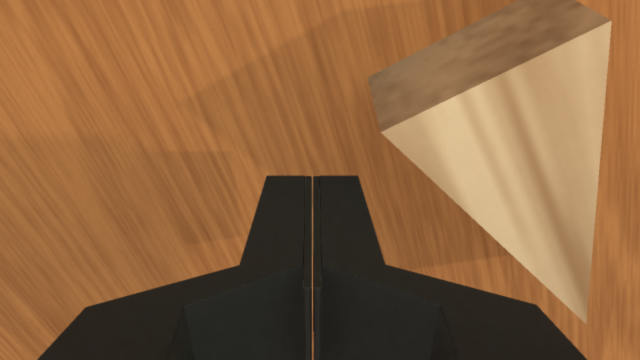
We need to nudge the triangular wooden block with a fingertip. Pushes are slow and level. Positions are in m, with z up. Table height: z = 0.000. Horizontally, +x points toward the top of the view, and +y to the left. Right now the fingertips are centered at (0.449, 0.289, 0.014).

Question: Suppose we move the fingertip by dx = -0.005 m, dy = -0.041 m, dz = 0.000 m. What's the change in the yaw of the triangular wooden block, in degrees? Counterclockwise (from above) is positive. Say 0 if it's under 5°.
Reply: 28

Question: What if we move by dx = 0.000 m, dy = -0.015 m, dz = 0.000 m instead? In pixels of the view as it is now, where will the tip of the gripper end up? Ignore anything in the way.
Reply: (400, 223)

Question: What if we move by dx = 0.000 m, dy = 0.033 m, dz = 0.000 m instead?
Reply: (124, 225)
